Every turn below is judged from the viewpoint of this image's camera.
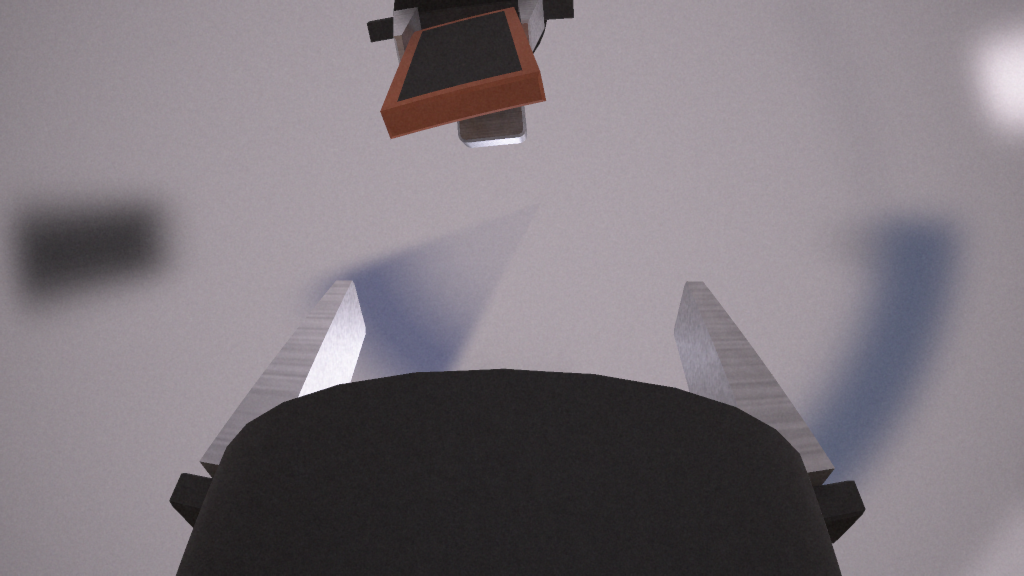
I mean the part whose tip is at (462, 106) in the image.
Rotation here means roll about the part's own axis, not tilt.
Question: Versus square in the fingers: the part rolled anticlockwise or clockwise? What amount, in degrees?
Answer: anticlockwise, 7°

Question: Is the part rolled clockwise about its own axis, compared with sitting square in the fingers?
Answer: no
